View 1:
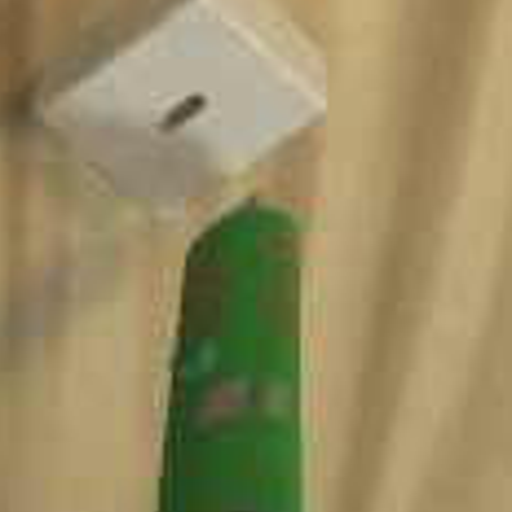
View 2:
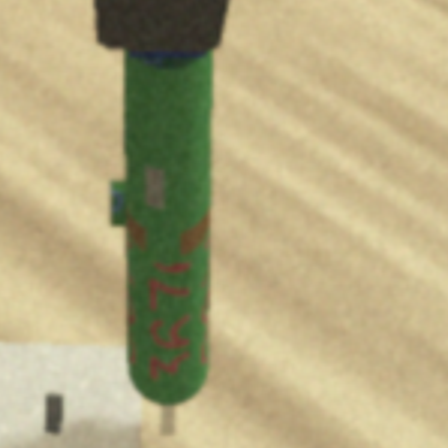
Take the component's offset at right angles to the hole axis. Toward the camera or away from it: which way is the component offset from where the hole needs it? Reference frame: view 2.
Toward

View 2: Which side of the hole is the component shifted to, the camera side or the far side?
The camera side, 1.4 mm.

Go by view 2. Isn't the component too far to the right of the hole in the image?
Yes

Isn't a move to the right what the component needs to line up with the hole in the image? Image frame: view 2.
No

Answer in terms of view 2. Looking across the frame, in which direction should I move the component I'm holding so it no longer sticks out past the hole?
To the left.

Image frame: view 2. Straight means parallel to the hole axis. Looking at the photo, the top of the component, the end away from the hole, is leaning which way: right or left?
left

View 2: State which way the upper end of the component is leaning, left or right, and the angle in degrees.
Left, 3 degrees

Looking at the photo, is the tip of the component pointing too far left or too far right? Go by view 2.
It's pointing too far right.
